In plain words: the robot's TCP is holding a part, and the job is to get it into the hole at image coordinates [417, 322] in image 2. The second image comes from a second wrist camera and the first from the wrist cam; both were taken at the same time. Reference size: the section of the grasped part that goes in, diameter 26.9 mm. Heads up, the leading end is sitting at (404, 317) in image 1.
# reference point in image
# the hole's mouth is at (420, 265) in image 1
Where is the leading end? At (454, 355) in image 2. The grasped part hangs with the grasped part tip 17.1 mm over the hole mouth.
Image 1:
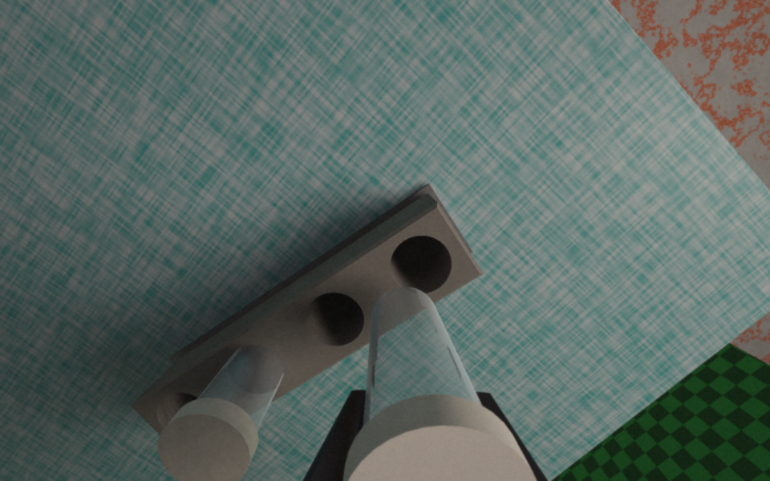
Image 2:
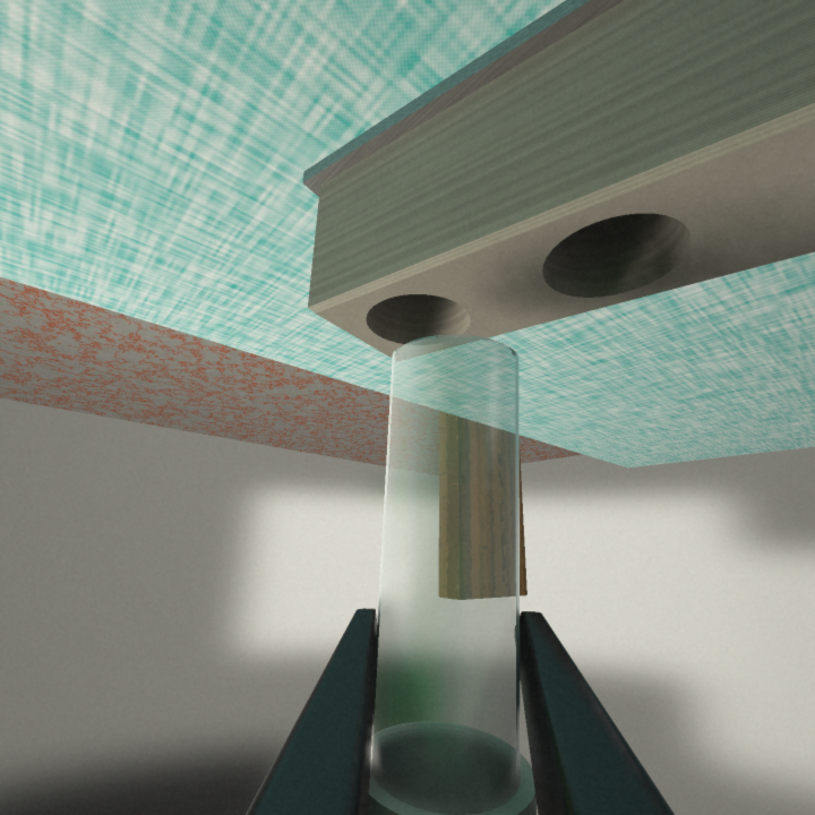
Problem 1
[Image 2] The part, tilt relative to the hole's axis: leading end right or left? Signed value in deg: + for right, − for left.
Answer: 2
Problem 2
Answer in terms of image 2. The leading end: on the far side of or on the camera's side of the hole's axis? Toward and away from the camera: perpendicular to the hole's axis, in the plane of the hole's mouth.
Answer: Camera's side
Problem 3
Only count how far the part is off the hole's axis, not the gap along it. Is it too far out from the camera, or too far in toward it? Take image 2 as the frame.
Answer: Too far in toward the camera, 16.6 mm.
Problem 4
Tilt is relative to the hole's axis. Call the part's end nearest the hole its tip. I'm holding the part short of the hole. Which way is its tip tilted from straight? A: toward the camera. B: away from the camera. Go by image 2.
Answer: A
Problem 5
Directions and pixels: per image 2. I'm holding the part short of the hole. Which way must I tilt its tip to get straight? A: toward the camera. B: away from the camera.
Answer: B
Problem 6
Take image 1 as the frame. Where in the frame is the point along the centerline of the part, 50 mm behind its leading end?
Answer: (417, 388)
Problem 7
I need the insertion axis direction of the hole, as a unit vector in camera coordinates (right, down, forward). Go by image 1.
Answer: [0.01, -0.24, 0.97]
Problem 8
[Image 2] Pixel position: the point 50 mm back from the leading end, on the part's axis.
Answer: (447, 601)
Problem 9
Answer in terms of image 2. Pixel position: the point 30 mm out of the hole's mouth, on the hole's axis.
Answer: (415, 432)
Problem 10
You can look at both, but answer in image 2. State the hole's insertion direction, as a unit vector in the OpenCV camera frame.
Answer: [0.03, -0.95, 0.30]
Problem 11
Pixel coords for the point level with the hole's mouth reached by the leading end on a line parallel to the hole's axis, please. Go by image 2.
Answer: (454, 286)
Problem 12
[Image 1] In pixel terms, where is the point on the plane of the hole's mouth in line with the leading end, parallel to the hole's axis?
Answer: (402, 300)
